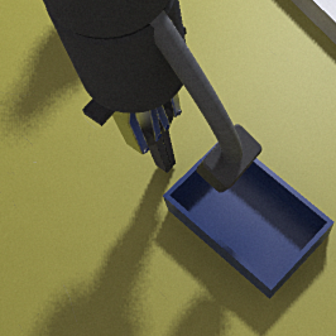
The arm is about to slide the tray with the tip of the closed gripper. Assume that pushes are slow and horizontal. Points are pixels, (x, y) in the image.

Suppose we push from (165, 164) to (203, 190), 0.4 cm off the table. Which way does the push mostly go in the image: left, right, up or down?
right

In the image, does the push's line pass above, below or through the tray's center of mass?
Through it

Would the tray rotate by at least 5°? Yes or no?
No
